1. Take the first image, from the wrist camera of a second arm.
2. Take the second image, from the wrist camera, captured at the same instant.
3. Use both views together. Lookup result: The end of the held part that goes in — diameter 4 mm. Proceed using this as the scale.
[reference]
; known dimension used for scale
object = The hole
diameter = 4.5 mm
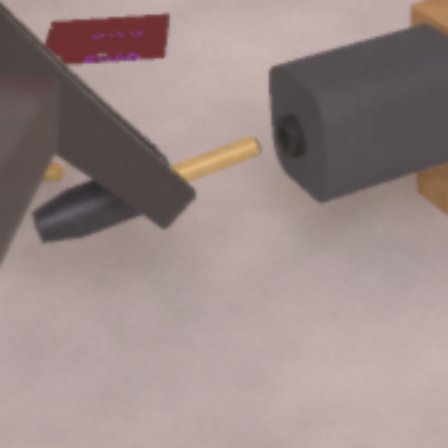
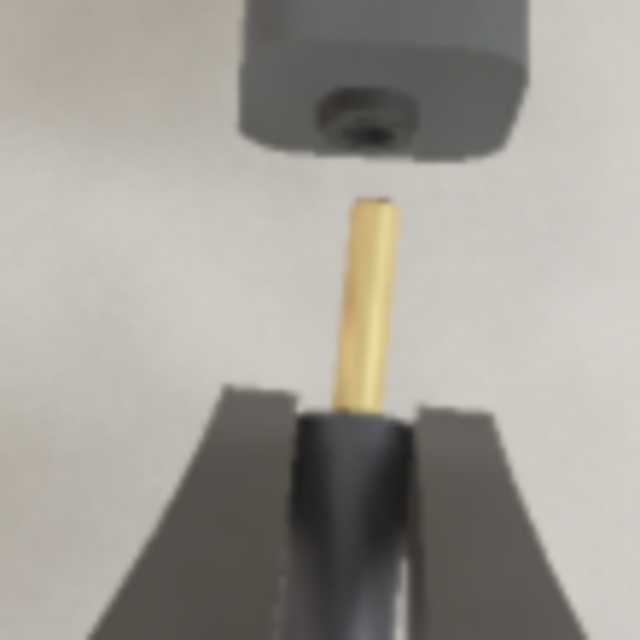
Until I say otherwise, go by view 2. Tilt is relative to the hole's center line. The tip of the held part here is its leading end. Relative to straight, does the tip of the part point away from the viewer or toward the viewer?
toward
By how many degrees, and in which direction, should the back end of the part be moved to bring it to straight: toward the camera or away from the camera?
6°, toward the camera
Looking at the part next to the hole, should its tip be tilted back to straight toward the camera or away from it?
Its tip should be tilted back away from the camera.
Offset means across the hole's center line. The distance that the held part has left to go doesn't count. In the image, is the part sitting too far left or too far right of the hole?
Right
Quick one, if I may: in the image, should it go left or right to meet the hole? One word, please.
left
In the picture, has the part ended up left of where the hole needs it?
No
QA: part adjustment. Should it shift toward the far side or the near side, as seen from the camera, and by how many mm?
Far side, 0.9 mm
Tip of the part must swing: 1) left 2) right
1
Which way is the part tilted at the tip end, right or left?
Right
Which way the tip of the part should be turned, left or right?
It should be turned to the left.
